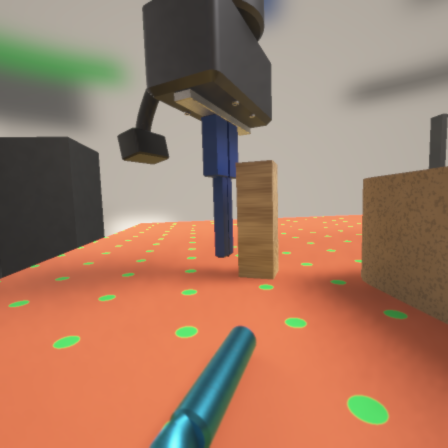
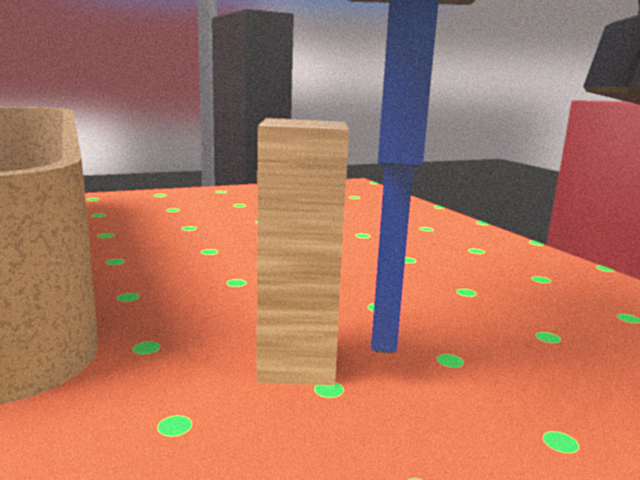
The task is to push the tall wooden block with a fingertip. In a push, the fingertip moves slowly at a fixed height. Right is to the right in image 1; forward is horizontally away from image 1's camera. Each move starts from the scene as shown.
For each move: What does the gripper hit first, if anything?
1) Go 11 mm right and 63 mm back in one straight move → The tall wooden block
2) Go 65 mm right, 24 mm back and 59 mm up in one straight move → The tall wooden block
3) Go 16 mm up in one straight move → Nothing
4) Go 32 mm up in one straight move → Nothing
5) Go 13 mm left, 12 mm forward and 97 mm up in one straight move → Nothing
